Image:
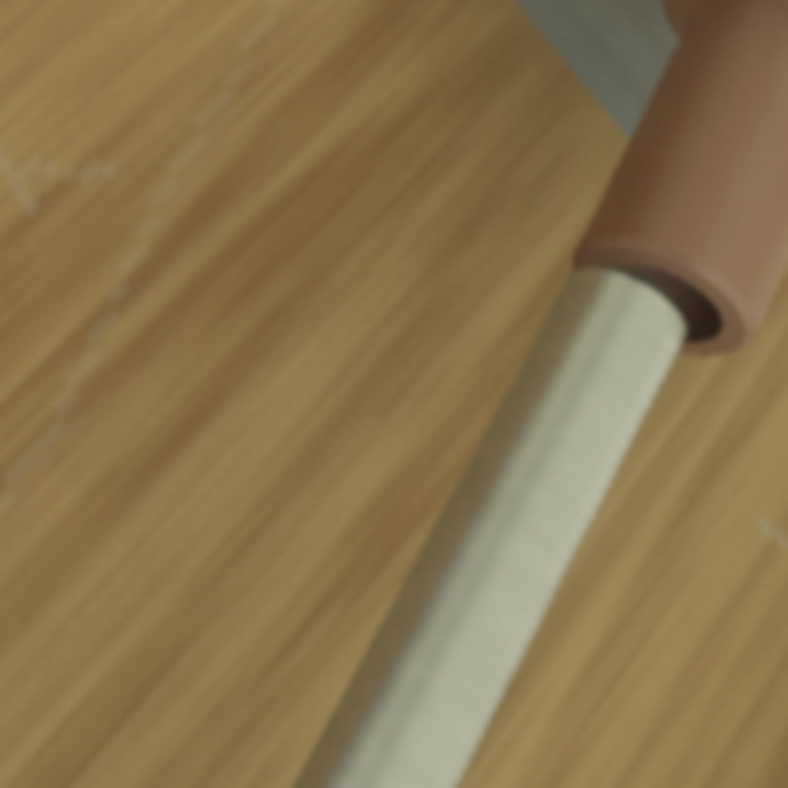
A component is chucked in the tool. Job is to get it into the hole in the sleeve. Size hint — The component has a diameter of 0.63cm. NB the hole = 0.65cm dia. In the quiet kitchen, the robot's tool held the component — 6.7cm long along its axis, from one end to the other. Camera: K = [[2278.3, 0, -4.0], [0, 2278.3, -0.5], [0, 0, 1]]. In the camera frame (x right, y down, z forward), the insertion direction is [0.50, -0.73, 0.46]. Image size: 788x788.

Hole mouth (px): (659, 303)
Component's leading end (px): (633, 293)
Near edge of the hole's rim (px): (673, 274)
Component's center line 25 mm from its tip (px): (407, 723)
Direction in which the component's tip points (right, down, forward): [0.53, -0.73, 0.43]

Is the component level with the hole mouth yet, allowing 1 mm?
Yes
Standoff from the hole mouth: 0.3 mm
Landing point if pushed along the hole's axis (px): (634, 289)

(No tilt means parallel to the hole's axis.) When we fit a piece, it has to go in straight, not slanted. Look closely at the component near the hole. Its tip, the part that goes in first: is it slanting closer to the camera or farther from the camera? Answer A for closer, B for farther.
A

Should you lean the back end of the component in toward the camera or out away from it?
toward

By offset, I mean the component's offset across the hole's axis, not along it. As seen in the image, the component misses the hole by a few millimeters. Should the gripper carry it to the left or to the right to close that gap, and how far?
To the right, 1.3 mm

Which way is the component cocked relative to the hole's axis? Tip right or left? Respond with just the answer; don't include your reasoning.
Right

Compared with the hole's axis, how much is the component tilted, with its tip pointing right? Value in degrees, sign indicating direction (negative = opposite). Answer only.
2
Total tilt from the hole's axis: 3 degrees
